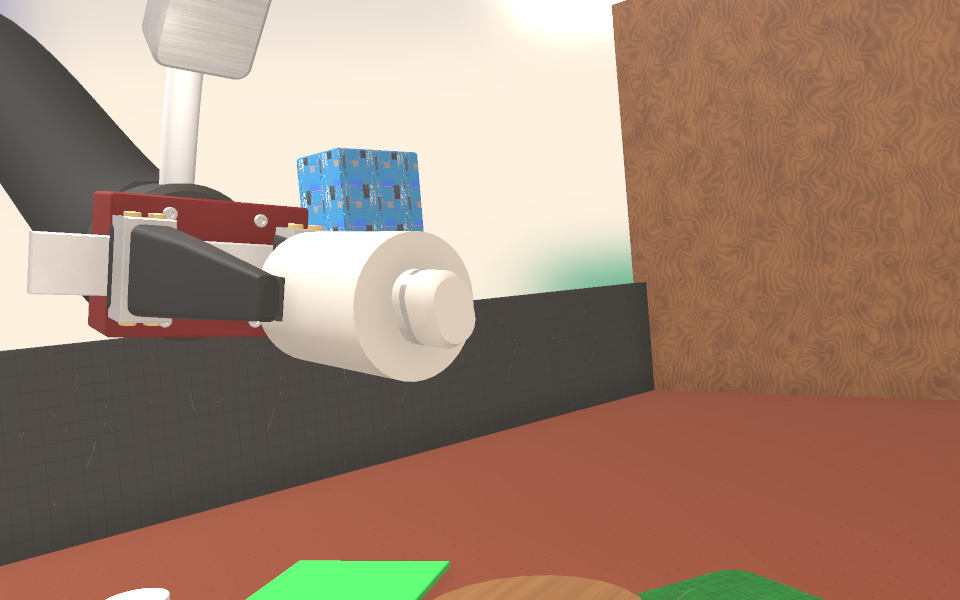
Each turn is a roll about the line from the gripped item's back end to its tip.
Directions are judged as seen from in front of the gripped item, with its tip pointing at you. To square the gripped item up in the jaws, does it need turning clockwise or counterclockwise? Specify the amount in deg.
Clockwise, 20 deg
